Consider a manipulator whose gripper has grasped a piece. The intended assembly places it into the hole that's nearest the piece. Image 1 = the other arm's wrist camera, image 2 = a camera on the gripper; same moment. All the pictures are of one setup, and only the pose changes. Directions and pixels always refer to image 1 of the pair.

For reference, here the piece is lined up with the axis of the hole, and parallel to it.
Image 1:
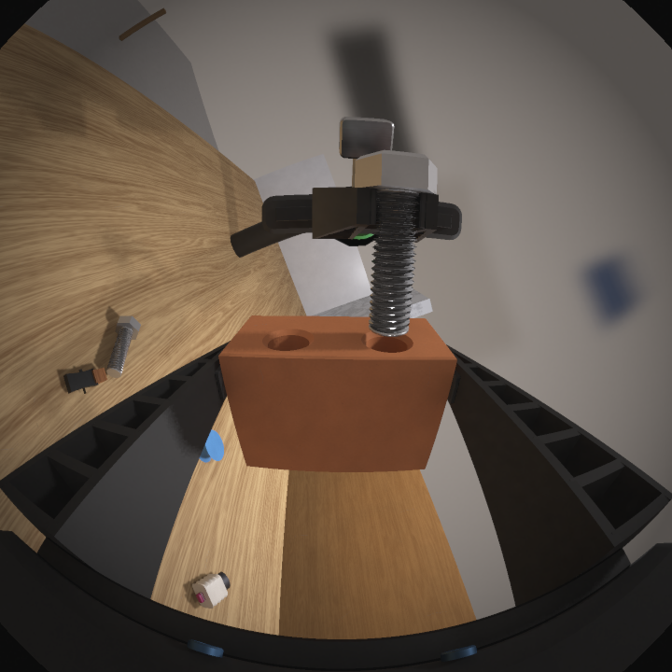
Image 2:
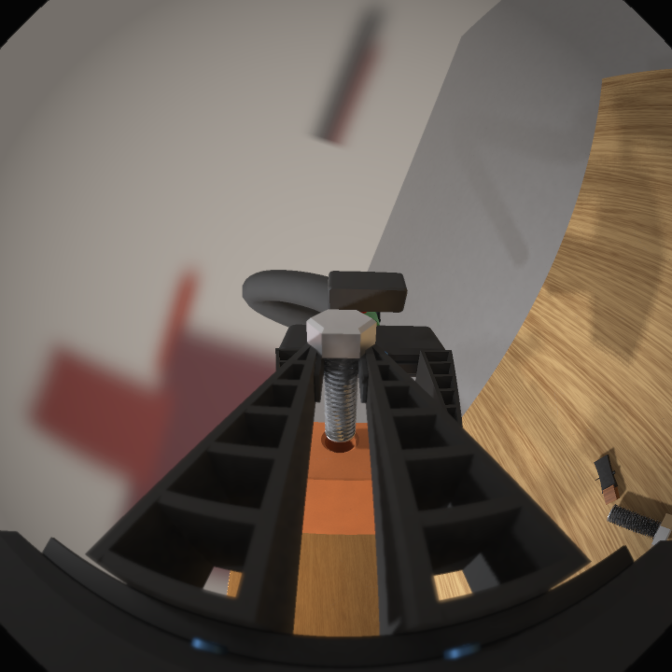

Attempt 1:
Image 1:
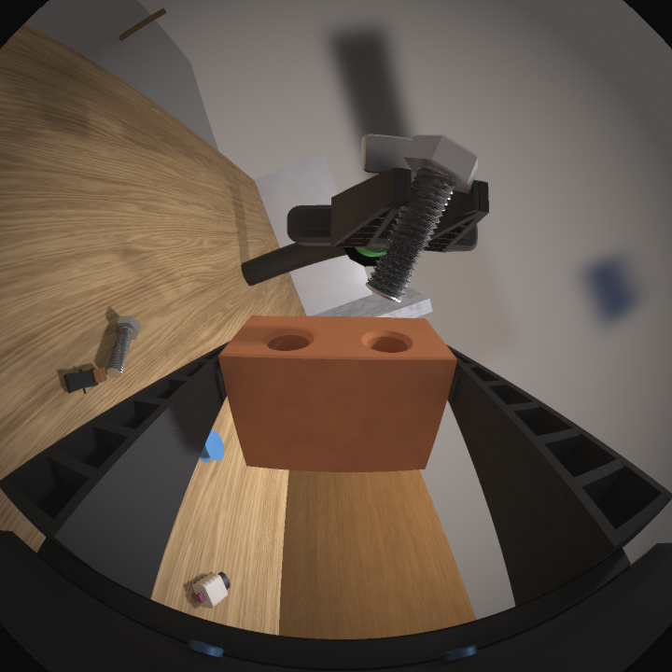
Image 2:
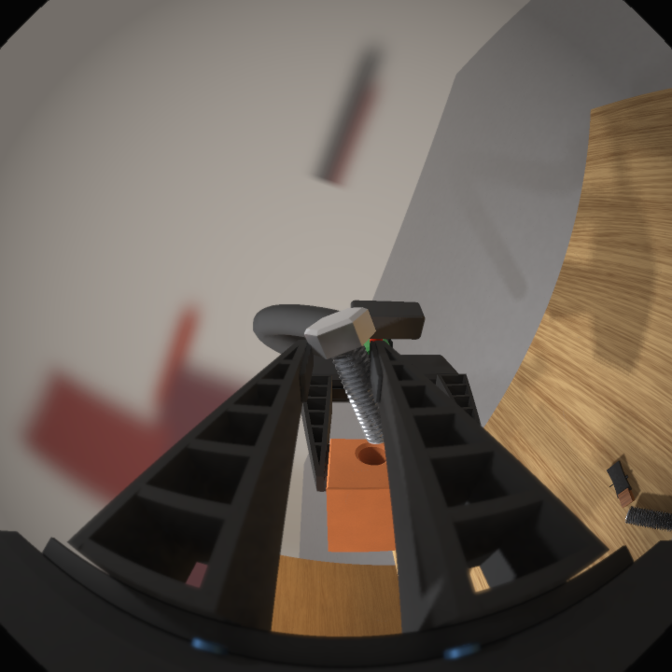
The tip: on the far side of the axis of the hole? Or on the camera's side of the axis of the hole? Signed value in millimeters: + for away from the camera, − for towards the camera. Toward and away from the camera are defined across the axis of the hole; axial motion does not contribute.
5.5
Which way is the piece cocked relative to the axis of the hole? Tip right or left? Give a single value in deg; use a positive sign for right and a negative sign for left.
-21.5

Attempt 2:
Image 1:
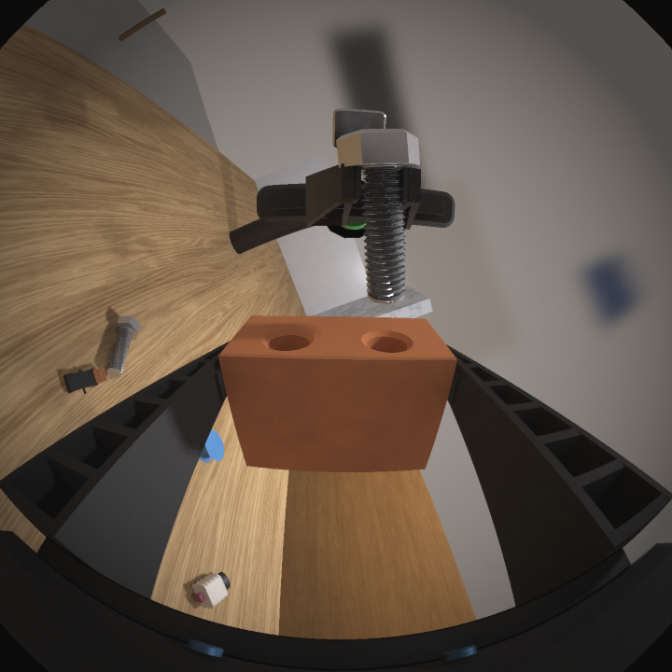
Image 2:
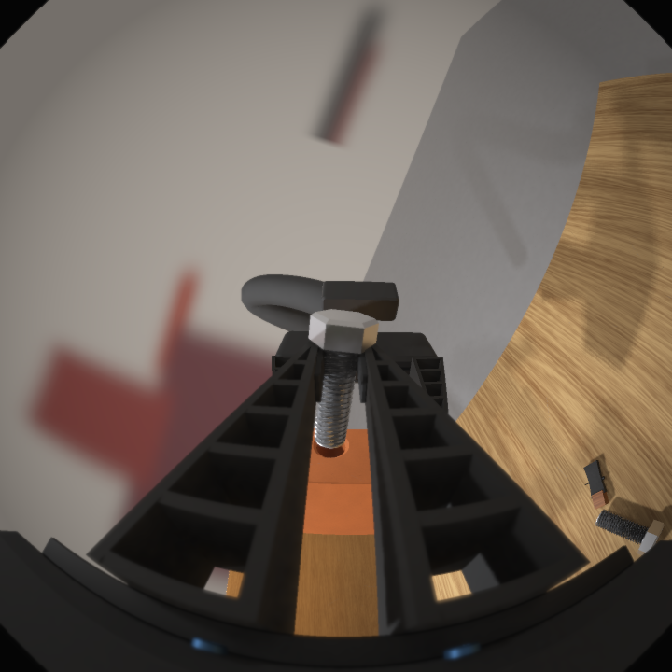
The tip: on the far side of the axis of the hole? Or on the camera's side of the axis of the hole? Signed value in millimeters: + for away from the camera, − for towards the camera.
10.1
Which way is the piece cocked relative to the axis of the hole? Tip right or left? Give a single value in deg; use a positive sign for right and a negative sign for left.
4.5

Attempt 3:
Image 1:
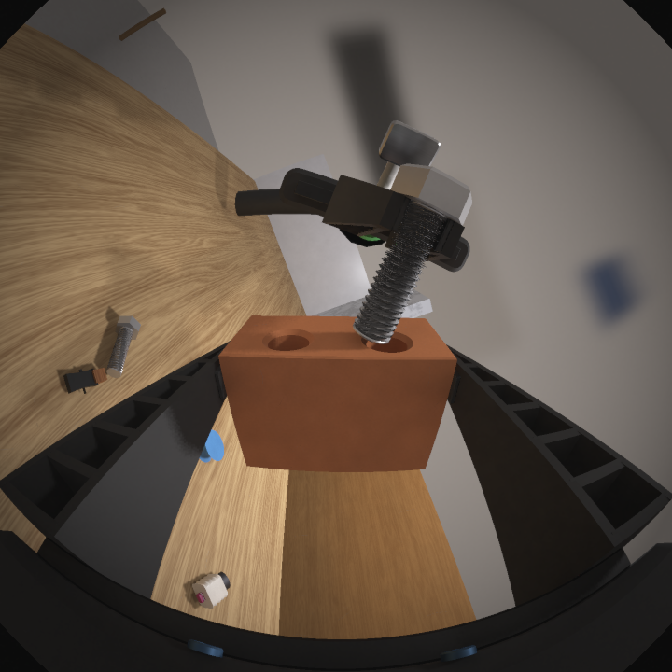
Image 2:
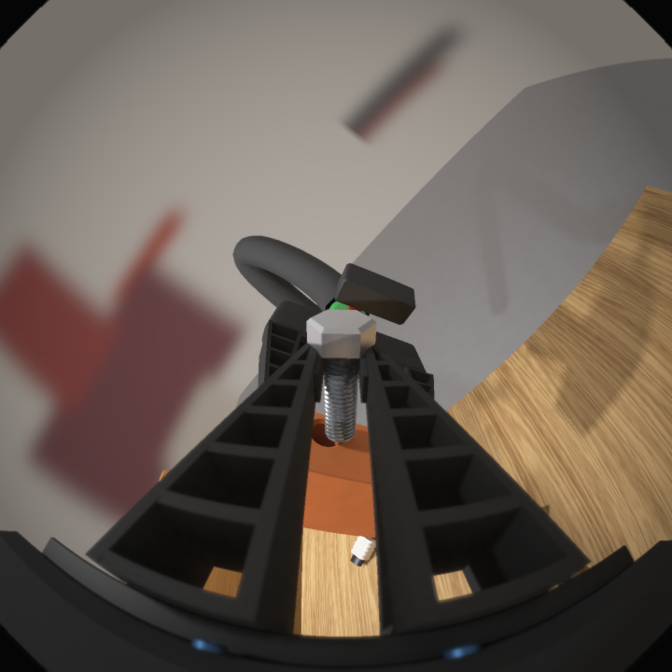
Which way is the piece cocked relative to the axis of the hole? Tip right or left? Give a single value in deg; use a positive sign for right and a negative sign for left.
-20.2

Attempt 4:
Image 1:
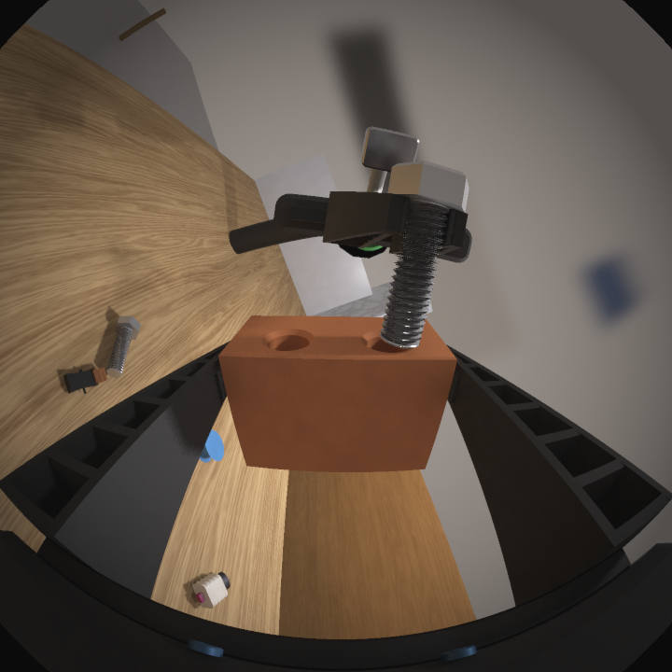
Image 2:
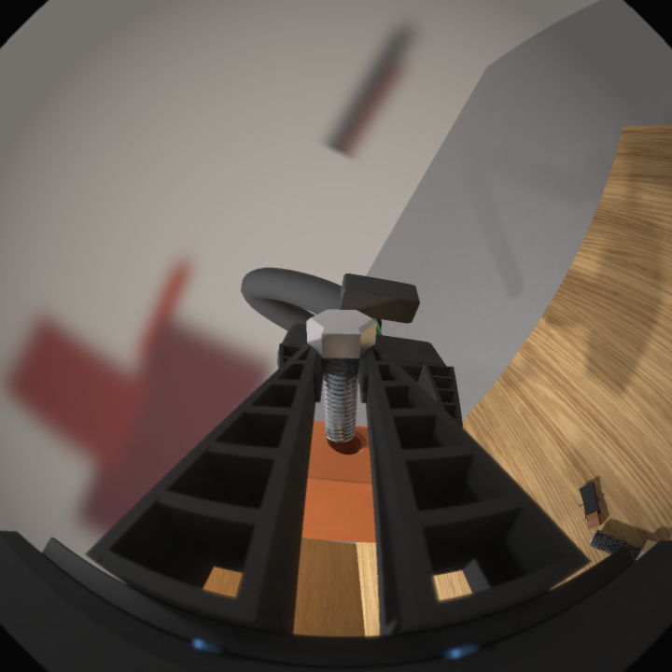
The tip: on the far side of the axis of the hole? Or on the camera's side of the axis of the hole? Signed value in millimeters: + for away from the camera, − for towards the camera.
-2.9
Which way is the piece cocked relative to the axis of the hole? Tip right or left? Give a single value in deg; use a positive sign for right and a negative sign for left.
-7.2
